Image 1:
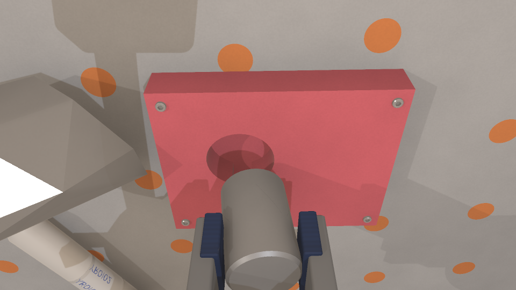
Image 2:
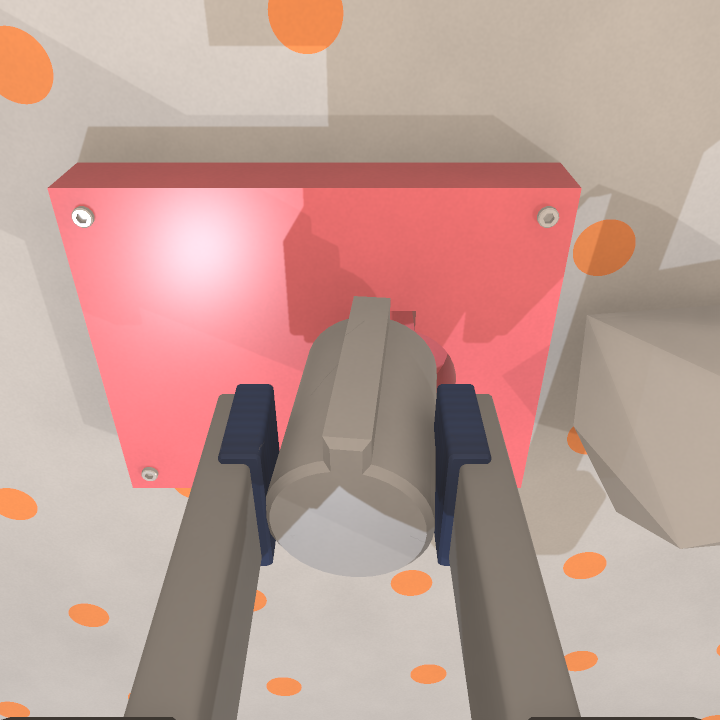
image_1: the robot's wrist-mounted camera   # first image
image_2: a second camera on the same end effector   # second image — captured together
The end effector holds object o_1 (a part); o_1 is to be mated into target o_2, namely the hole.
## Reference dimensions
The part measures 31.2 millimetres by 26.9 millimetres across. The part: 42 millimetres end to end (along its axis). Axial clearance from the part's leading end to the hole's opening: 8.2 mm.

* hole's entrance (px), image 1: (240, 160)
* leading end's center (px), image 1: (252, 190)
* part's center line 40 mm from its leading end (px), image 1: (264, 273)
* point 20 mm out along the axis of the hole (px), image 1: (239, 195)
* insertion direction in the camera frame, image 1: [-0.01, -0.65, 0.76]
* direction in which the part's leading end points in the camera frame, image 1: [-0.12, -0.62, 0.77]
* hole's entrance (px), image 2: (392, 382)
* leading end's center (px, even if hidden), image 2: (371, 368)
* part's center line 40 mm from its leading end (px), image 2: (348, 518)
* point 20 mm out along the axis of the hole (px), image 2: (396, 441)
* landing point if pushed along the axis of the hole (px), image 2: (371, 346)
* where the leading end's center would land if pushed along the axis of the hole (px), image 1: (252, 176)
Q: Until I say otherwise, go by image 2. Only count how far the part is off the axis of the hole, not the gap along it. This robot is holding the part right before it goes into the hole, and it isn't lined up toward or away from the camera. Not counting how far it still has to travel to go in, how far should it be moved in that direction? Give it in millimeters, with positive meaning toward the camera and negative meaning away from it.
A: -10.0 mm
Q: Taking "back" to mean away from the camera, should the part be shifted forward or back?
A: back
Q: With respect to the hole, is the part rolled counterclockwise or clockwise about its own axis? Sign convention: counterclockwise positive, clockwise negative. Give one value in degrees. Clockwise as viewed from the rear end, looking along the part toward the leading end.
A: 0
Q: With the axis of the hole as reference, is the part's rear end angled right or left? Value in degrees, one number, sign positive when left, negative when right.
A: 6
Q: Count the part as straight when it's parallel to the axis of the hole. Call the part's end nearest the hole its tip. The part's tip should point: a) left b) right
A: a
